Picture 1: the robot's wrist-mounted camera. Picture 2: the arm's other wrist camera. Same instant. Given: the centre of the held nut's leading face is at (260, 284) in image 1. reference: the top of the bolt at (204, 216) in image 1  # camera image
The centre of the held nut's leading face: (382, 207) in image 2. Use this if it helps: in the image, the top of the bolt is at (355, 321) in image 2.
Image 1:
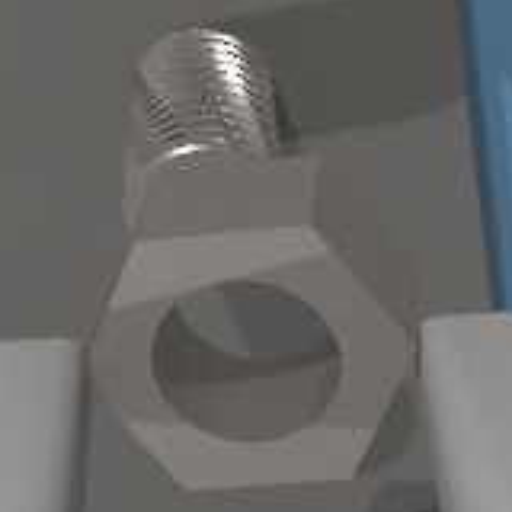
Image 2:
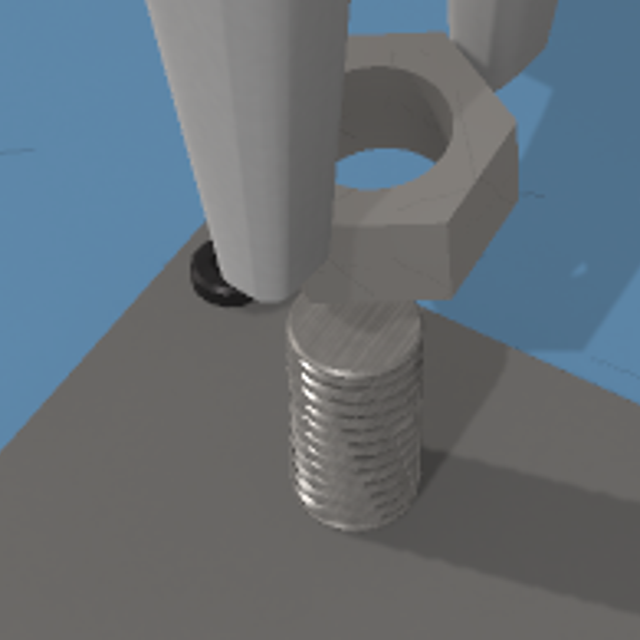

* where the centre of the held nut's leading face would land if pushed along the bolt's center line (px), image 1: (255, 212)
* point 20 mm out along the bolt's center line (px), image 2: (355, 114)
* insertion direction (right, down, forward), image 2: [0.00, 0.67, 0.74]
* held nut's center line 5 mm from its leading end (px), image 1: (252, 329)
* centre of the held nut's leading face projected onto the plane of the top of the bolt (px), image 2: (381, 294)
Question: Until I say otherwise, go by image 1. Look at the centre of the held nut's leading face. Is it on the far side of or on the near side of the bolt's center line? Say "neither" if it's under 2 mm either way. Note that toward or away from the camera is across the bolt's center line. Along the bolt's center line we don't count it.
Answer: neither
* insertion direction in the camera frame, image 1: [-0.02, -0.49, 0.87]
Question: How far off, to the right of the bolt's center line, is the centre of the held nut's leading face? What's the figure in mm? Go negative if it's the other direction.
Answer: +3.1
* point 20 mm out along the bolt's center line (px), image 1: (207, 393)
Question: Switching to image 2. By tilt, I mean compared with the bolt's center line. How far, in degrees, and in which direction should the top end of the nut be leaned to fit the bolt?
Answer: 4° to the right
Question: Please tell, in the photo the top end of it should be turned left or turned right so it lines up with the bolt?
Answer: right
